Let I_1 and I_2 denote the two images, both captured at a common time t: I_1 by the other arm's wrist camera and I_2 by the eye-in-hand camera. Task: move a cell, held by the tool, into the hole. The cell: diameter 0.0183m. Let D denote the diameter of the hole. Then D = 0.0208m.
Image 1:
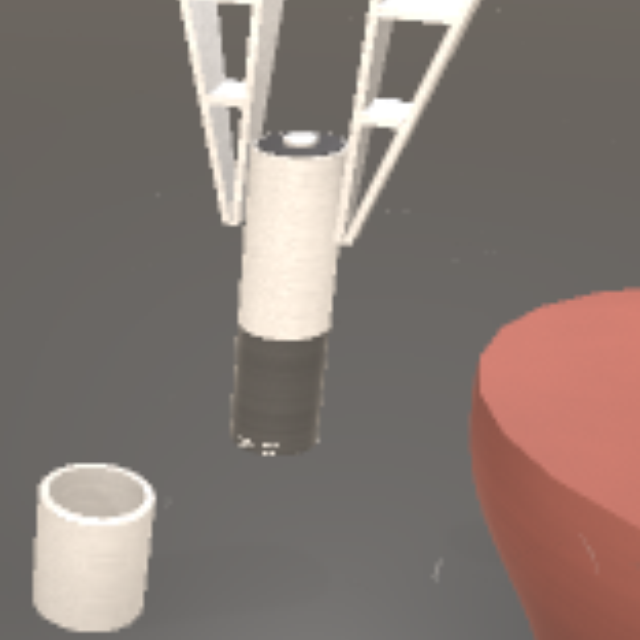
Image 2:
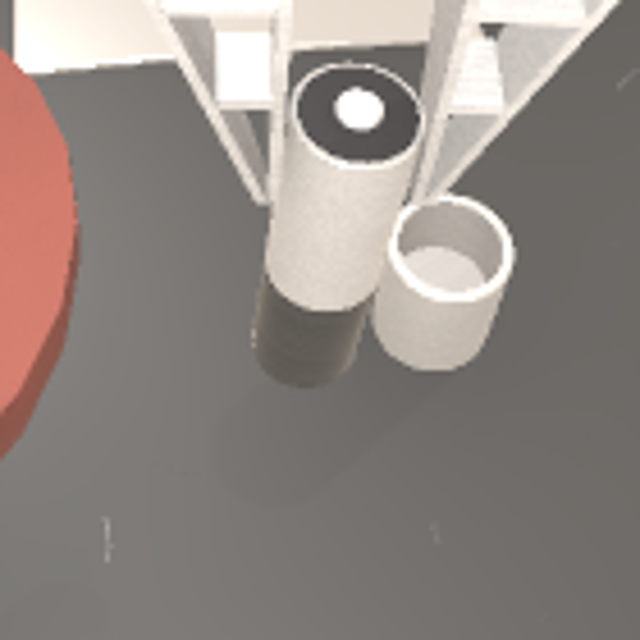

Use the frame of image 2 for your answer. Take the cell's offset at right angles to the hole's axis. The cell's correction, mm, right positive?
23 mm
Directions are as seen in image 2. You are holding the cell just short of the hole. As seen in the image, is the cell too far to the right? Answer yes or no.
No
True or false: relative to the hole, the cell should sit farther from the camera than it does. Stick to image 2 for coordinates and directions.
True
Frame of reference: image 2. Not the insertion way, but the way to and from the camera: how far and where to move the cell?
32 mm farther from the camera
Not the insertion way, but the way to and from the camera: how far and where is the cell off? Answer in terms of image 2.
32 mm too close to the camera
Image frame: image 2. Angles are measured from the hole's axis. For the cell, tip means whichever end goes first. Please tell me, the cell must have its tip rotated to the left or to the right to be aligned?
To the right.
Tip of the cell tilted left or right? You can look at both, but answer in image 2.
Left
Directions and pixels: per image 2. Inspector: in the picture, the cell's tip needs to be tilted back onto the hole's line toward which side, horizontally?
Right
